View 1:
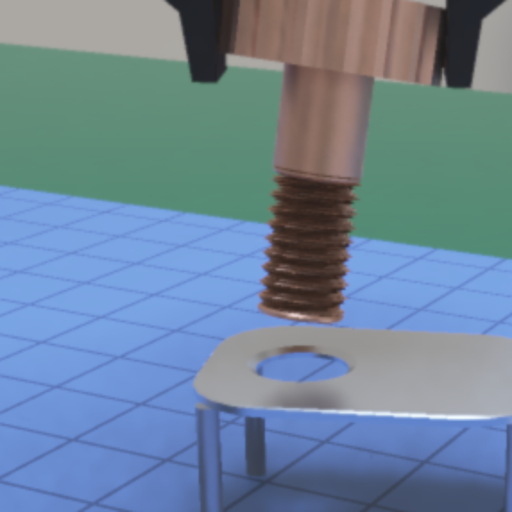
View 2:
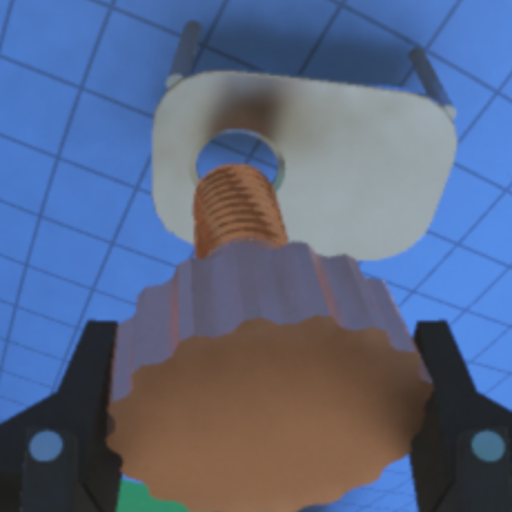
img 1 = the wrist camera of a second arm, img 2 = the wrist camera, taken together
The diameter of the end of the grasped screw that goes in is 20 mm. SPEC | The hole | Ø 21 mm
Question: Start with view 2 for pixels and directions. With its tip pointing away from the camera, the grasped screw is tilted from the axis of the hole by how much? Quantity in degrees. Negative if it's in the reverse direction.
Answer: 9.1
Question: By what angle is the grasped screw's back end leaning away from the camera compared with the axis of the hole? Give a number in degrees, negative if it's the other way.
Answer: -9.1
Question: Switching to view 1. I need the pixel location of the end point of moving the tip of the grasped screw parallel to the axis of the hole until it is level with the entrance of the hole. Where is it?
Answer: [301, 363]
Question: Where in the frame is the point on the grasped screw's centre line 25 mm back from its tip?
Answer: [313, 202]
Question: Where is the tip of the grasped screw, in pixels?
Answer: [300, 315]
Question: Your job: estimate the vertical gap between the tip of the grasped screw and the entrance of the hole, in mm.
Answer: 11.3
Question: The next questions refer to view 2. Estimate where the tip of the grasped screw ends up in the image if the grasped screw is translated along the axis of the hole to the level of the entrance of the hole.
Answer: [235, 170]
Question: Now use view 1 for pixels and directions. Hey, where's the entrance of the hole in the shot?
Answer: [302, 363]
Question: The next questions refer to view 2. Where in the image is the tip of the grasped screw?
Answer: [233, 198]
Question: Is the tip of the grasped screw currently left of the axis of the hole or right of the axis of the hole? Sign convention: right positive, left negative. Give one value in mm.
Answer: -0.3
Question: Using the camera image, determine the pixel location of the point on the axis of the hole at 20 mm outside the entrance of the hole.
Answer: [233, 222]
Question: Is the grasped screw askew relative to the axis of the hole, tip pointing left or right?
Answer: left
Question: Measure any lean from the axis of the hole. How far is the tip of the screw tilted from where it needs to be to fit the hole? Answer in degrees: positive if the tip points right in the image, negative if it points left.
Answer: -6.6°
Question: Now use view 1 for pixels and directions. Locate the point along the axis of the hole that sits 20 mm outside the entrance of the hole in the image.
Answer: [300, 277]
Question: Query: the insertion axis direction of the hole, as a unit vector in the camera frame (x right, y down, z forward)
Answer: [-0.03, 0.92, 0.38]
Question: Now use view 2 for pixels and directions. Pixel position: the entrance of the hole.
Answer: [236, 170]
